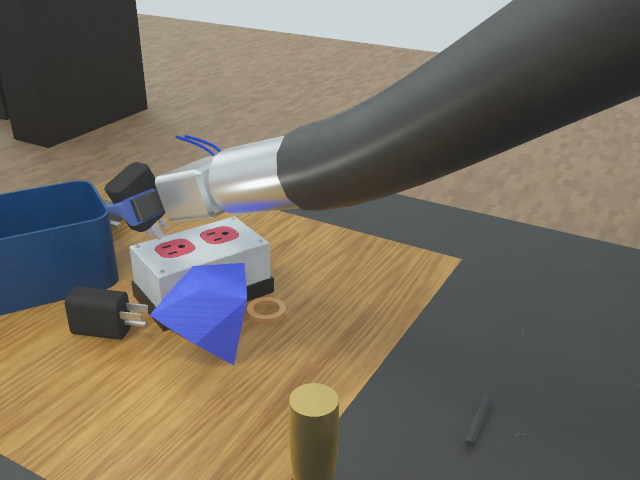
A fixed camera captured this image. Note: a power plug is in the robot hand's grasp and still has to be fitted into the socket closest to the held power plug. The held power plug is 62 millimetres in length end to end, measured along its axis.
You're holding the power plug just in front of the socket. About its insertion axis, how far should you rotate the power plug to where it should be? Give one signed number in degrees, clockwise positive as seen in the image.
+15.5°
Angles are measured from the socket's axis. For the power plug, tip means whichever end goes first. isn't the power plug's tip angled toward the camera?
no
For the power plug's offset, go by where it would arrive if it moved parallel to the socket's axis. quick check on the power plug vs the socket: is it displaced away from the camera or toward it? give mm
away from the camera, 8.0 mm
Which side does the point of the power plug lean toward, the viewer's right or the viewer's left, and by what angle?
The viewer's right, 21.6°
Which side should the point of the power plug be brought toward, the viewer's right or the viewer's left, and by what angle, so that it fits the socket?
The viewer's left, 21.6°
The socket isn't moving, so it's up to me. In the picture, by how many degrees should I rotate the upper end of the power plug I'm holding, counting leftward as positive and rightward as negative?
-21.6°
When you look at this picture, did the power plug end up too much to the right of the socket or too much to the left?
left
